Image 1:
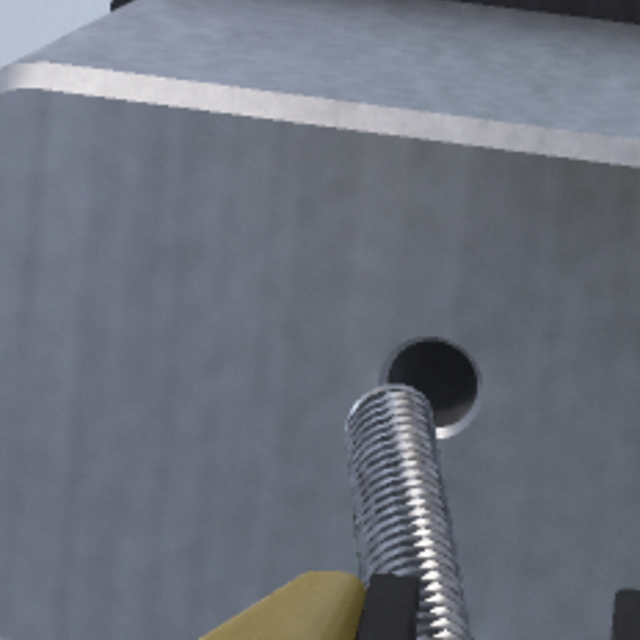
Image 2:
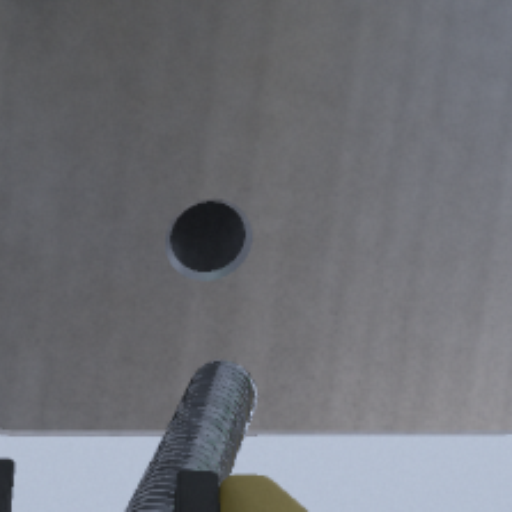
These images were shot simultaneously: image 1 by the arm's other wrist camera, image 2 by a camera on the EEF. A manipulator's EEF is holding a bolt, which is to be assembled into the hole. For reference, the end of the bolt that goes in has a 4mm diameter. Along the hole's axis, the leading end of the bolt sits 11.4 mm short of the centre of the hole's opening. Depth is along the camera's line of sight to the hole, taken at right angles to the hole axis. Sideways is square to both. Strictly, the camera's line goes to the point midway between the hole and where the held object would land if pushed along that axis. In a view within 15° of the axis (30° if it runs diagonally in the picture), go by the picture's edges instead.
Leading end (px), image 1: (389, 420)
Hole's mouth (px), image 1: (430, 387)
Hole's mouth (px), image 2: (208, 239)
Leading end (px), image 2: (223, 393)
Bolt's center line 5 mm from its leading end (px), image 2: (206, 432)
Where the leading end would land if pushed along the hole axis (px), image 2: (196, 293)
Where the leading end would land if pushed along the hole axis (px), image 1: (445, 322)

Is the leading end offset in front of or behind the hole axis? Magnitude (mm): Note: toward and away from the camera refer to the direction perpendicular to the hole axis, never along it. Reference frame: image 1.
In front, 4 mm

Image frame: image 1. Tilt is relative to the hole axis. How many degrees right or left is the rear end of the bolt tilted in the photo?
21° right.

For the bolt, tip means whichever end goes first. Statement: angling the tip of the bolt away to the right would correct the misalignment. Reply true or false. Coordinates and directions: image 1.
true
